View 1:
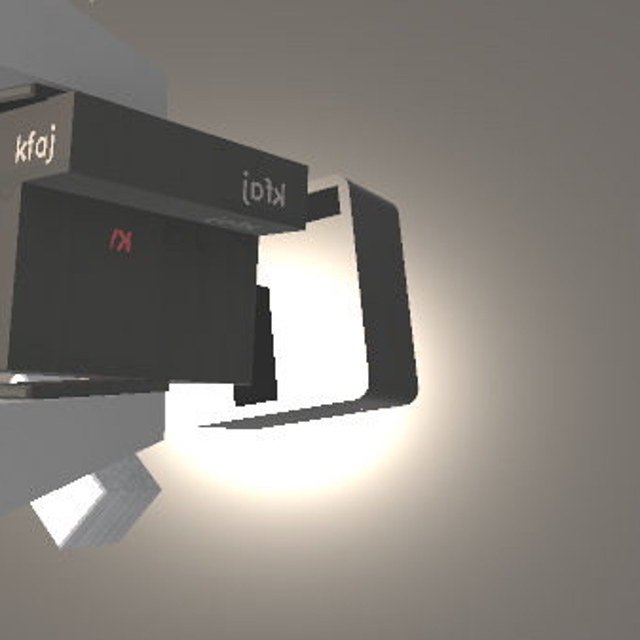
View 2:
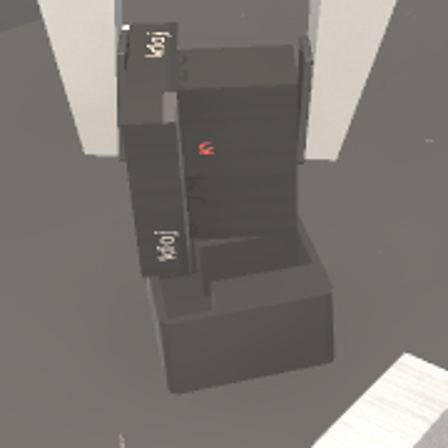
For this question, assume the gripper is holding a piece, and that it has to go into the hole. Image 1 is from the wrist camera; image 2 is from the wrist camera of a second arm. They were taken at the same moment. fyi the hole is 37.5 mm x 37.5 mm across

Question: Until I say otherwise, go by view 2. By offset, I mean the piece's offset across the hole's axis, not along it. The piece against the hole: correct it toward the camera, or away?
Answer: toward the camera

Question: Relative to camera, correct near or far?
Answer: Near

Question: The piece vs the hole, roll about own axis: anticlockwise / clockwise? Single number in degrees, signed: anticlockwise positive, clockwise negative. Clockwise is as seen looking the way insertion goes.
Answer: -10

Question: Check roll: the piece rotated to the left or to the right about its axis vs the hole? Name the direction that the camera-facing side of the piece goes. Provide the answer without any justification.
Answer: left

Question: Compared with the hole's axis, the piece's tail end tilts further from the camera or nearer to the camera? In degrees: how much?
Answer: nearer, 12°

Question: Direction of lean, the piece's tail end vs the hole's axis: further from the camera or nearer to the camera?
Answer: nearer

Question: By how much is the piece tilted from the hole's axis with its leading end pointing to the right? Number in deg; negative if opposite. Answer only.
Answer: -1

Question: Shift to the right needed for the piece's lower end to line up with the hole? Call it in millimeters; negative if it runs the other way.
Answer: +2

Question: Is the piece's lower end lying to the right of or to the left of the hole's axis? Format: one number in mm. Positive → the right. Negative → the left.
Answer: -2
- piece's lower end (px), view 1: (227, 280)
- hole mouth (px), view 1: (261, 302)
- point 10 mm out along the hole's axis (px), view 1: (229, 294)
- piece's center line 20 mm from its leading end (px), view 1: (135, 264)
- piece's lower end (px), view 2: (220, 217)
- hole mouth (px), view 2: (232, 259)
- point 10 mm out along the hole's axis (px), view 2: (229, 226)
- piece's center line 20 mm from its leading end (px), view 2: (216, 155)
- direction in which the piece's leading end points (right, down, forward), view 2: [-0.02, 0.78, 0.63]
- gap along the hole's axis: 12 mm
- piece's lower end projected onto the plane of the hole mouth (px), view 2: (223, 258)
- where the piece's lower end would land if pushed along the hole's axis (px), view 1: (265, 291)

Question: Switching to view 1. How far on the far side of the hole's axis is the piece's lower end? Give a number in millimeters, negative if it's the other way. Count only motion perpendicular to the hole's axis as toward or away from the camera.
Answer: 0
